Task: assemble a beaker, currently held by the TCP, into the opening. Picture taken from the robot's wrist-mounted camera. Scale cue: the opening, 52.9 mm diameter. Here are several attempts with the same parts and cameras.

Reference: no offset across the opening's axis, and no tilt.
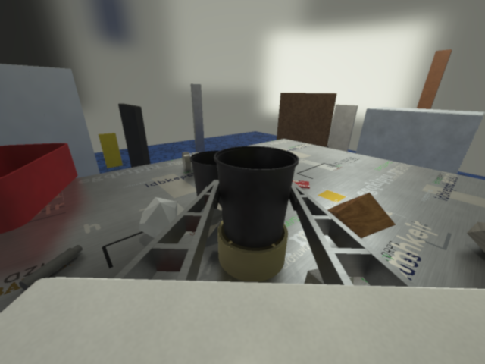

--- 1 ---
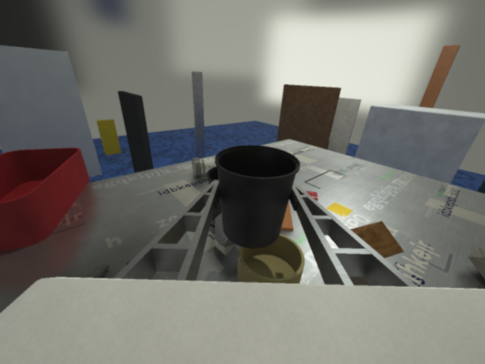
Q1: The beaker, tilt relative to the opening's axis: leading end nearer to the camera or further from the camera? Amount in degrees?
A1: 2° further
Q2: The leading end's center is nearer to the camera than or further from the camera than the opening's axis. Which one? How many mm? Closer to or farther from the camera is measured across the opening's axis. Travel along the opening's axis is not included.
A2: 0.8 mm further
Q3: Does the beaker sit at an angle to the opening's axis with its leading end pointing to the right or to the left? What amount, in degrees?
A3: 0°
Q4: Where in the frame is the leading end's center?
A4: (251,226)
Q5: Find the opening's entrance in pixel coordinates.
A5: (271,252)

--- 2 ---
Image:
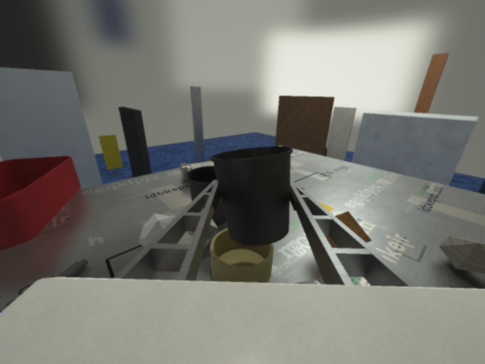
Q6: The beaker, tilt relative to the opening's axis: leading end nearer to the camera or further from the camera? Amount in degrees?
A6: 8° nearer
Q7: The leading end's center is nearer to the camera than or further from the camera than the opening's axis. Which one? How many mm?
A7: 13.0 mm nearer
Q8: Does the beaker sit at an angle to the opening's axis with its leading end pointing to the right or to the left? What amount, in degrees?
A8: 8° right
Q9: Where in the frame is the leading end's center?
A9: (258,228)
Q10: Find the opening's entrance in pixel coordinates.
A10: (242,244)

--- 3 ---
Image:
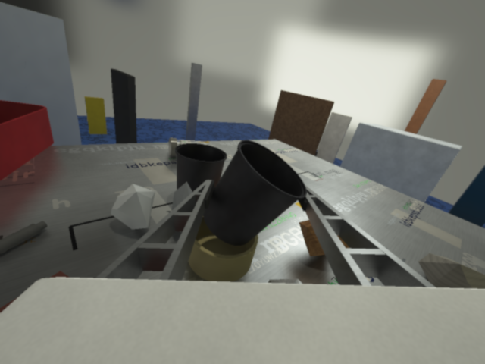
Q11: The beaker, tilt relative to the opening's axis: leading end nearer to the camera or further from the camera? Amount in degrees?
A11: 5° further
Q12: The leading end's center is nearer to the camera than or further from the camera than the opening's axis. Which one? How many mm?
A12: 3.0 mm further
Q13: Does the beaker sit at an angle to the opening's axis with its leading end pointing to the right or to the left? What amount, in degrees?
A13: 22° left
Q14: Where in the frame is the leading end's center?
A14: (228,220)
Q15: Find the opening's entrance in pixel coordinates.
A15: (225,231)
